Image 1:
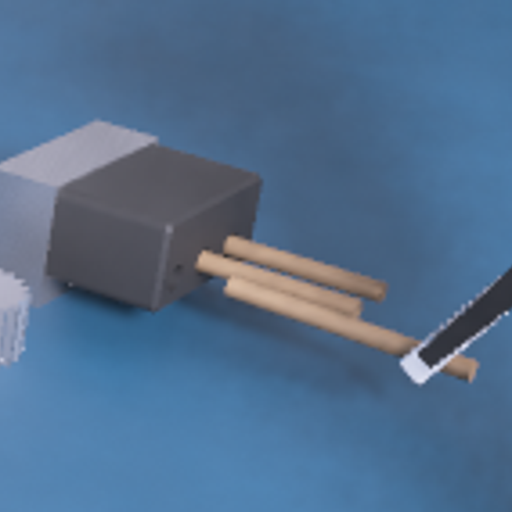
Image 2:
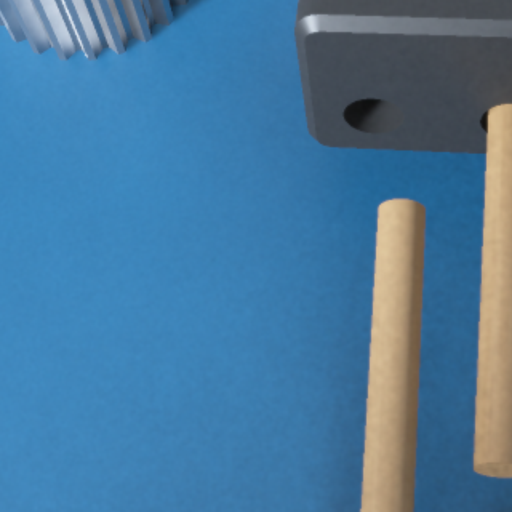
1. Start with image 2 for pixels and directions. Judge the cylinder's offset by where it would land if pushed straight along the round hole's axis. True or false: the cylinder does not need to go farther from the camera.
False

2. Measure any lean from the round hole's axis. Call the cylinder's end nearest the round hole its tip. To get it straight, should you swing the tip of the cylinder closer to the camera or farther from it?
farther

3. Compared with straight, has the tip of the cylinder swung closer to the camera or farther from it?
closer

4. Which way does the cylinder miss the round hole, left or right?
right
